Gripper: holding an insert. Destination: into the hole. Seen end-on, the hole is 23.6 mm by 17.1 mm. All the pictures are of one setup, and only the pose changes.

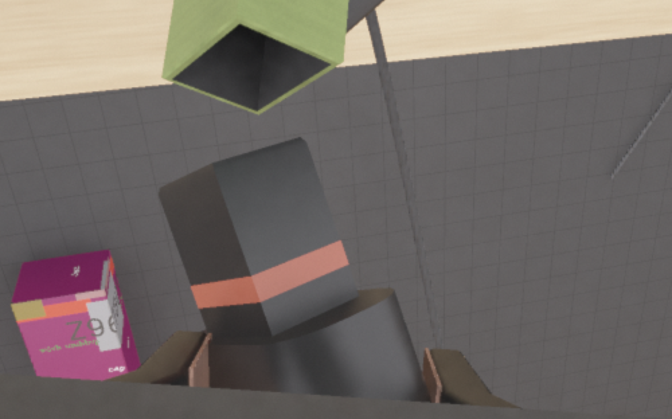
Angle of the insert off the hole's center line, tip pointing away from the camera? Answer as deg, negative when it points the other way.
-19
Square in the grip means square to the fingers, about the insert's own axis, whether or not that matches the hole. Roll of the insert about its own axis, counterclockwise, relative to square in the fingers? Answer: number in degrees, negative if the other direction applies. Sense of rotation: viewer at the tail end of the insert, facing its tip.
-34
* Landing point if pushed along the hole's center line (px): (237, 79)
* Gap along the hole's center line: 15.4 mm

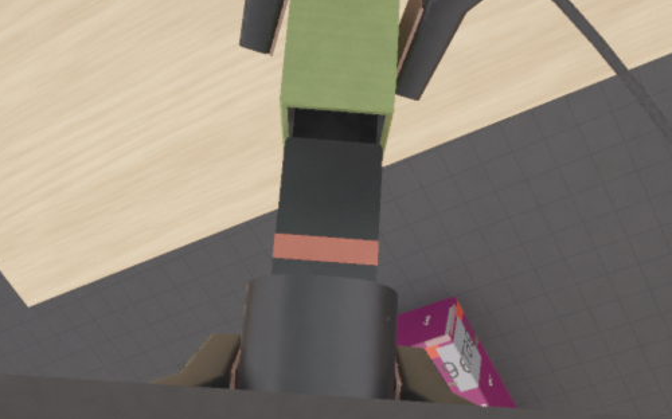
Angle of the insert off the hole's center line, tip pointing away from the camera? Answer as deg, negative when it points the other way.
0
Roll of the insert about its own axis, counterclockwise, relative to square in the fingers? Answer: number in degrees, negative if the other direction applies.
0
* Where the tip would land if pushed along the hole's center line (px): (334, 139)
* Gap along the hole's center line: 5.3 mm

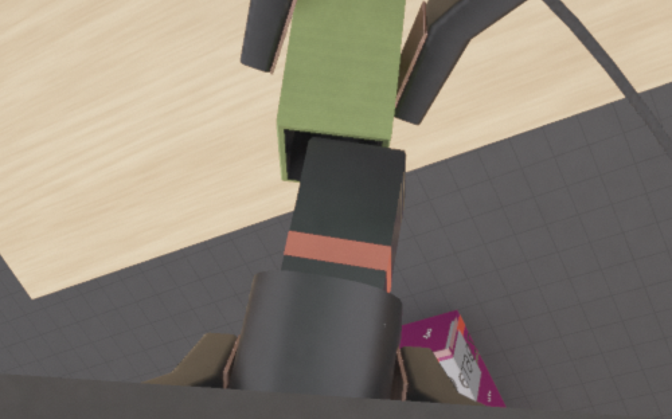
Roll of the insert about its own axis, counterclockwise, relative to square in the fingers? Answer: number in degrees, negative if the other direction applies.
6
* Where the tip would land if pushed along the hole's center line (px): (361, 165)
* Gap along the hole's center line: 0.7 mm

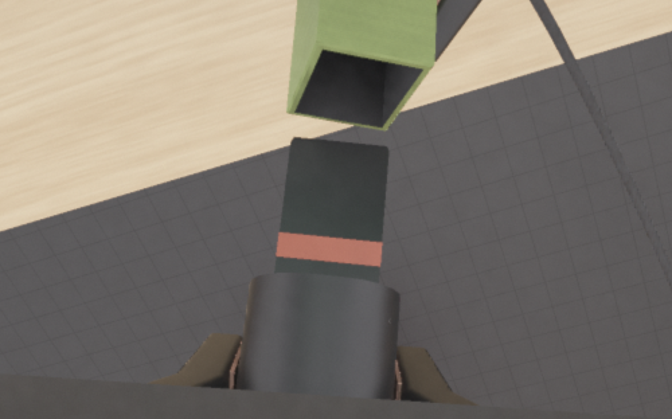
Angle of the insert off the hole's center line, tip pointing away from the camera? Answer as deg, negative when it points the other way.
0
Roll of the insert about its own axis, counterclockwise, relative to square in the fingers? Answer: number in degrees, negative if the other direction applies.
0
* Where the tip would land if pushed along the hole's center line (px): (341, 121)
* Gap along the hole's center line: 9.4 mm
